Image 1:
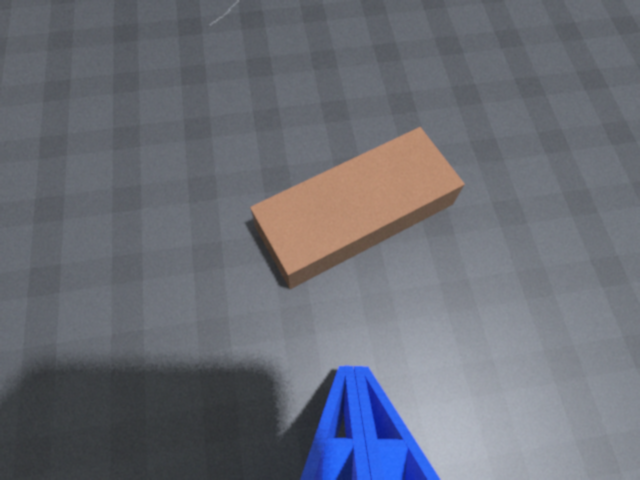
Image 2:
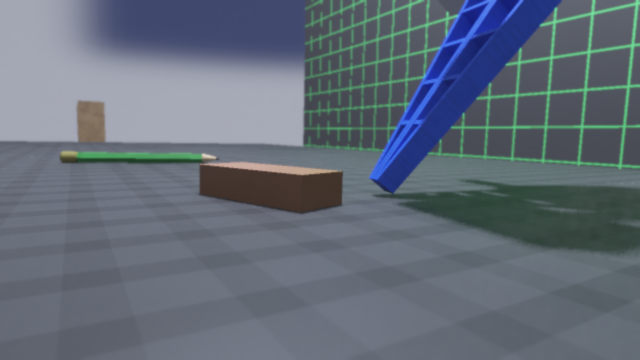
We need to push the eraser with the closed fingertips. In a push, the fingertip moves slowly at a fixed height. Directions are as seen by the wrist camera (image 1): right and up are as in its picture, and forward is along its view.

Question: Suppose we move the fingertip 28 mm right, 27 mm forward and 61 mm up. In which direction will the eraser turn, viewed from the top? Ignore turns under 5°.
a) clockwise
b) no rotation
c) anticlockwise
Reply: c

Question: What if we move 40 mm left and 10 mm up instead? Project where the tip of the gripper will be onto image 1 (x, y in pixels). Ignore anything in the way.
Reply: [191, 344]
